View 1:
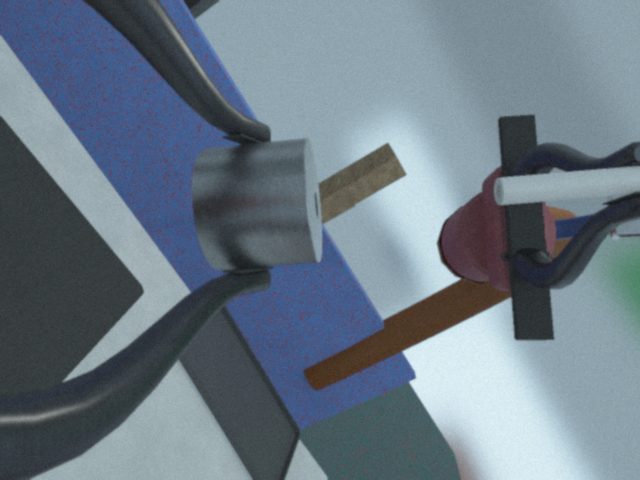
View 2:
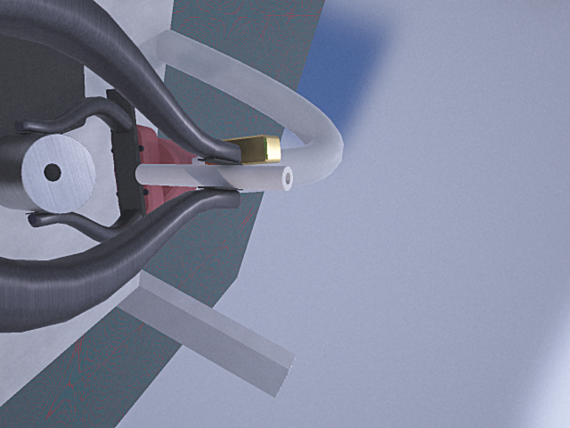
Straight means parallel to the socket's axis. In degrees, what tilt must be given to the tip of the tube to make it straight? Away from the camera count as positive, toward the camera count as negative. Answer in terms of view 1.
+2°

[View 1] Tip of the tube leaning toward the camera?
Yes

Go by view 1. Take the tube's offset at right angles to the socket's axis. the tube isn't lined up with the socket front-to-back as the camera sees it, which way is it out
back, away from the camera

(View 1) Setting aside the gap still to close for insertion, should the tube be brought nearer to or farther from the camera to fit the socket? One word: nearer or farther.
nearer

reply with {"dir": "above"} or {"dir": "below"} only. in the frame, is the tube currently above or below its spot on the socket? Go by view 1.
{"dir": "below"}

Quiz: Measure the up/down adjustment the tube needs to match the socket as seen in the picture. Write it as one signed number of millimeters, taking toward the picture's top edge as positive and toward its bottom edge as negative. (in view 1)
+1.0 mm
